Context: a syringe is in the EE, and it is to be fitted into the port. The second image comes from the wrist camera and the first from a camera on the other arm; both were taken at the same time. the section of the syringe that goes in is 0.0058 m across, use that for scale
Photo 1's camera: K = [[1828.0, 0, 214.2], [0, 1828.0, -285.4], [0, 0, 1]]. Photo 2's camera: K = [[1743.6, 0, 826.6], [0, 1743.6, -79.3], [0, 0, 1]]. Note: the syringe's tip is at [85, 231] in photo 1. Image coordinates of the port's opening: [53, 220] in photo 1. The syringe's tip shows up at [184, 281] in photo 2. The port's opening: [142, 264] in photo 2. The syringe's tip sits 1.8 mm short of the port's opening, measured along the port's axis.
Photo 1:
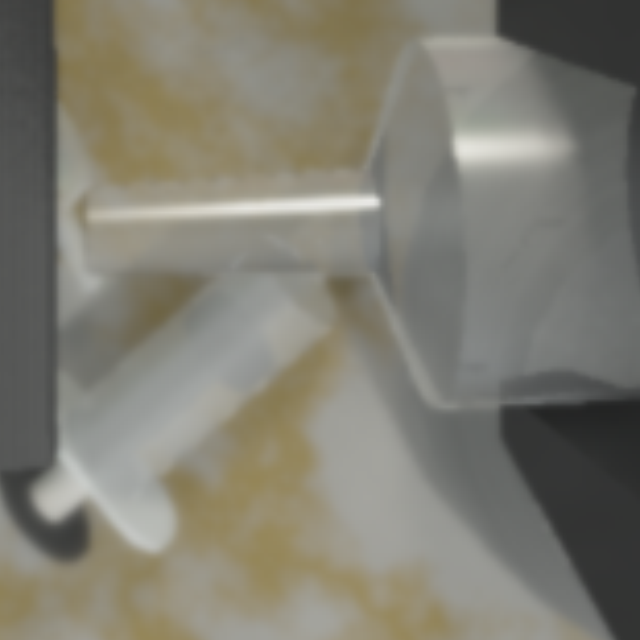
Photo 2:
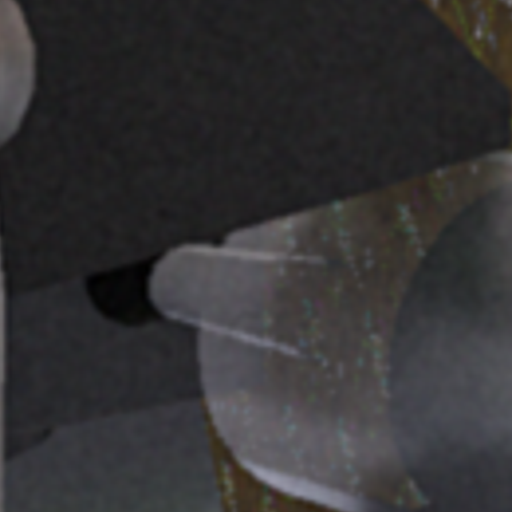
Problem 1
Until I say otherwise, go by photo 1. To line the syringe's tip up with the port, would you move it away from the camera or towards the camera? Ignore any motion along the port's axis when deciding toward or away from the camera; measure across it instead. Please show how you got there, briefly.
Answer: Photo 1: tip at [85, 231], port at [53, 220]
Photo 2: tip at [184, 281], port at [142, 264]
Let g be the gap along the axis, d the offset away from photo 1's camera, and s the offset downward in photo 1
s ≈ 0.6 mm
In photo 1 it looks 1.8 mm out along the axis: 1.0 g - 0.02 d = 1.8
In photo 2 it looks 2.8 mm out along the axis: 0.49 g + 0.87 d + 0.04 s = 2.8
Solving: g = 1.8 mm, d = 2.2 mm
So: towards
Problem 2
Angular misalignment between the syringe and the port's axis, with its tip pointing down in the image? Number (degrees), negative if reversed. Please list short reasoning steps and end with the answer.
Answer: Tip at [85, 231]
20 mm back along its center line: [440, 218]
If it were straight, that would be at [440, 218]
The difference has a component of 0.1 px up in the image
At about 18.4 px/mm, that's 0.1 / 18.4 = 0.0 mm
Its rear end leans asin(0.0 / 20) = 0° that way
So: 0
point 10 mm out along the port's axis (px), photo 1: [236, 214]
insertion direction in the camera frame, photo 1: [-0.99, 0.01, -0.11]
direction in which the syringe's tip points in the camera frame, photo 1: [-0.99, 0.01, -0.11]
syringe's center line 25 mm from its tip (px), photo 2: [425, 330]
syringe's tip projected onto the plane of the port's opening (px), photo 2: [169, 278]
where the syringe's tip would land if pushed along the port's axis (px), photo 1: [52, 232]
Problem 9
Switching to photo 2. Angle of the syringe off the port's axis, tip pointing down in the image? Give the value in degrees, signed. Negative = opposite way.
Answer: 0
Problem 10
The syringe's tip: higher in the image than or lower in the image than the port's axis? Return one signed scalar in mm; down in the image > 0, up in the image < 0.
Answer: 0.5
